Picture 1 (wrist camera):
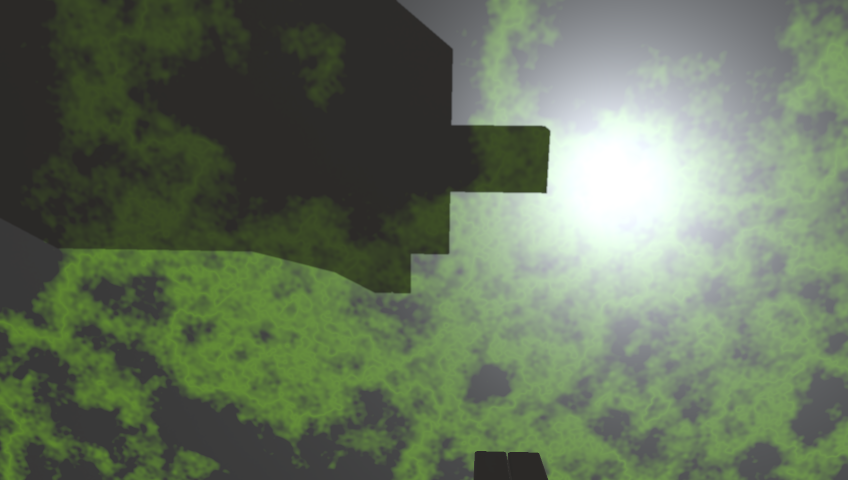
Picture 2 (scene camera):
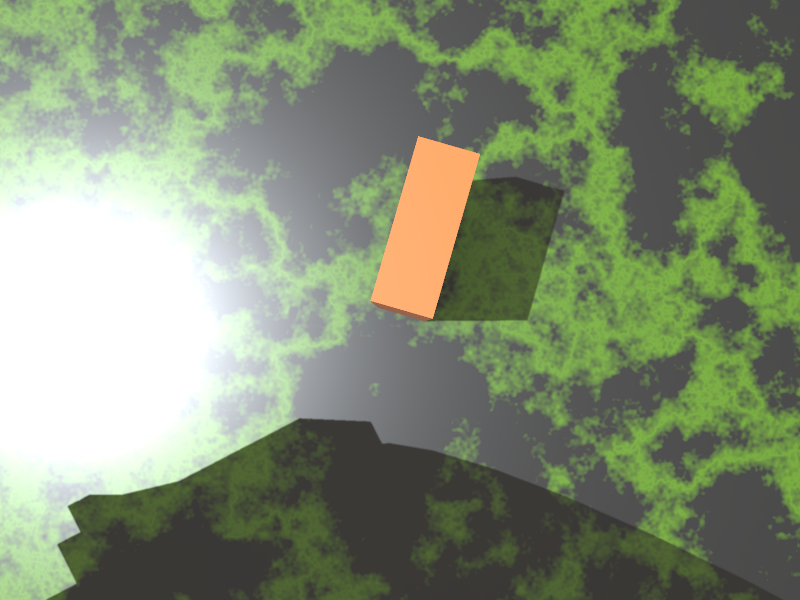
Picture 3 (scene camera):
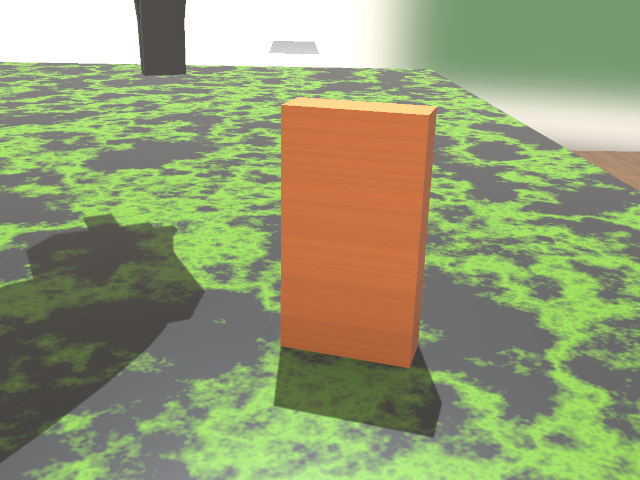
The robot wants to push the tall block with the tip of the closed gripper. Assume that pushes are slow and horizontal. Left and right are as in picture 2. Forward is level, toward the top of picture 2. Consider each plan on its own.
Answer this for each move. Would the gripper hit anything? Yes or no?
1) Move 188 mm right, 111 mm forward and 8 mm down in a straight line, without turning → Yes
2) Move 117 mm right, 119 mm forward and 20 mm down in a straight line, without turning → No
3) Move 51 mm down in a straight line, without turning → No
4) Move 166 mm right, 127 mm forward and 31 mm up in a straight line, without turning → No
